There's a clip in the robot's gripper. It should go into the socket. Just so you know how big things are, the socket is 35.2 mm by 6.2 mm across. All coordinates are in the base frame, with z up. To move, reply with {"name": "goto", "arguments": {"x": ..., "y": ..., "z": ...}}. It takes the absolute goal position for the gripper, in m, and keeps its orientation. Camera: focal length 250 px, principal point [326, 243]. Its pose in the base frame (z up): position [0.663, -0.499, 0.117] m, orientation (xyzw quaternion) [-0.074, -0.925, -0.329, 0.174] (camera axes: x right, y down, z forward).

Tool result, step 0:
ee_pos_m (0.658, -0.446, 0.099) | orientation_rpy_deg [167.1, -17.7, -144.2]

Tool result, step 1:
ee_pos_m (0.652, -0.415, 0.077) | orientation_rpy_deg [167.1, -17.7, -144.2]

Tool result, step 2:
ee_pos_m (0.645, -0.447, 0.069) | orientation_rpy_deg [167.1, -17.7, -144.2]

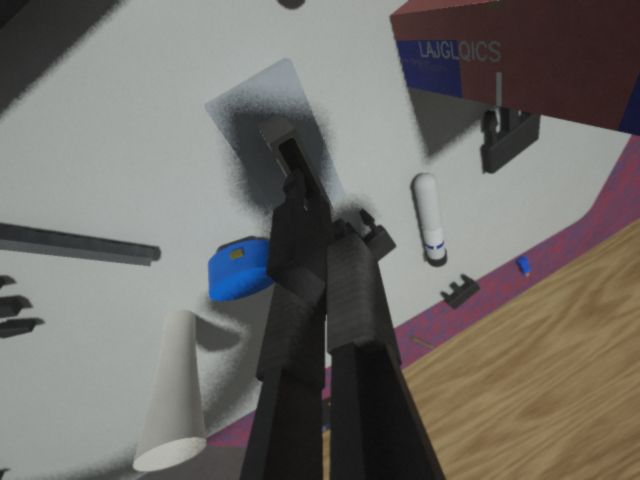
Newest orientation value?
[167.1, -17.7, -144.2]

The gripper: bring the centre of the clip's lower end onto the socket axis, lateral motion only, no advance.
{"name": "goto", "arguments": {"x": 0.648, "y": -0.453, "z": 0.069}}

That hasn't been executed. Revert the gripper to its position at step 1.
{"name": "goto", "arguments": {"x": 0.652, "y": -0.415, "z": 0.077}}
